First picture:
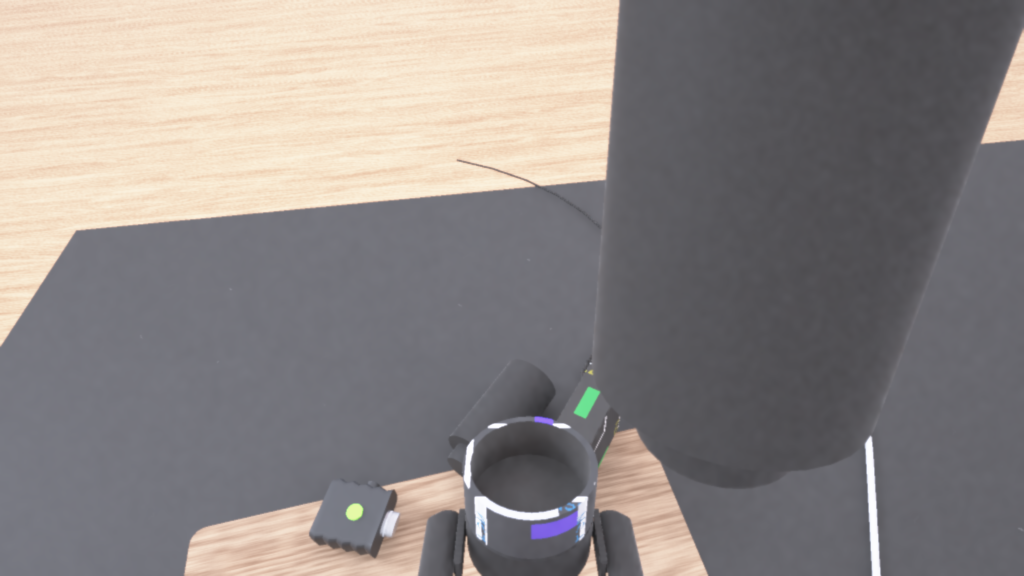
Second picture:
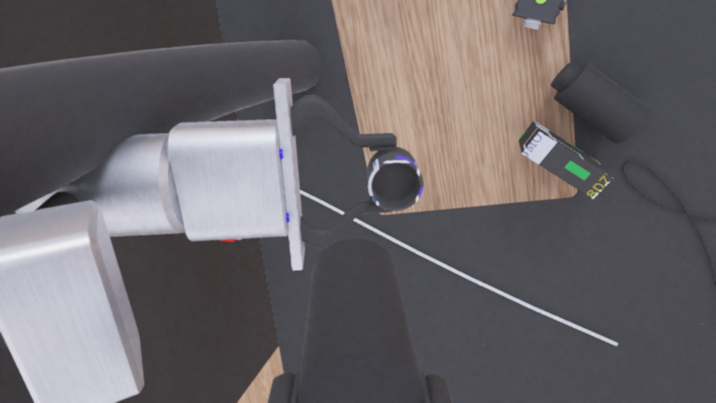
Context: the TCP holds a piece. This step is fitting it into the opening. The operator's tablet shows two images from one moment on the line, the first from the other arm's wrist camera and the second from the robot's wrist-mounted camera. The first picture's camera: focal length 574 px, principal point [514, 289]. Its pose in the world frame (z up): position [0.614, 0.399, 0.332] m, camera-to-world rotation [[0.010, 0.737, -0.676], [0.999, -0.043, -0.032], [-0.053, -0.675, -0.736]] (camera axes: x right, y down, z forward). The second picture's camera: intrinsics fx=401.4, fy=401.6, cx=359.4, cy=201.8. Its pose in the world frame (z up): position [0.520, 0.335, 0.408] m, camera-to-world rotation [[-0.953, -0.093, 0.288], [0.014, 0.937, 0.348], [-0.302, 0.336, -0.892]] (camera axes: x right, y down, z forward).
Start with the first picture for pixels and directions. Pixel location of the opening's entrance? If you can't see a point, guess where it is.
[530, 462]
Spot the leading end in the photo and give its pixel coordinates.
[712, 431]
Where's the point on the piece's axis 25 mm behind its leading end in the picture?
[744, 277]
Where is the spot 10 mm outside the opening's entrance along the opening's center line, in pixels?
[530, 425]
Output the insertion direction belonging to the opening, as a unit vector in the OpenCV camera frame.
[0.00, 0.87, 0.49]
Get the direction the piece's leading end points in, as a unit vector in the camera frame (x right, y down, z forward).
[0.00, 0.89, 0.46]
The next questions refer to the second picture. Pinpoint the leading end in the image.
[353, 263]
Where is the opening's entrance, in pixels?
[395, 185]
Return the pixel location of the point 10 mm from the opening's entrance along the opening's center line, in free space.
[397, 193]
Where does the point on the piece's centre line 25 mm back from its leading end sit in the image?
[355, 296]
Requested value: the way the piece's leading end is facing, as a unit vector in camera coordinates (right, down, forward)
[-0.05, -0.40, 0.92]
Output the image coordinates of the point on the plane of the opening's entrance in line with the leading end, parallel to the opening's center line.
[353, 233]
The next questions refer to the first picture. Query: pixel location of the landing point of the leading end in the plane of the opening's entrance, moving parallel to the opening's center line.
[684, 558]
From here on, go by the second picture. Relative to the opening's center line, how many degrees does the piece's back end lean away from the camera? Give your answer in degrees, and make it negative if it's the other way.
0
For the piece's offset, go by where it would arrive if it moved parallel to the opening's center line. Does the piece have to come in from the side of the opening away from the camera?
Yes
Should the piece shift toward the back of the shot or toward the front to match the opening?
Toward the front
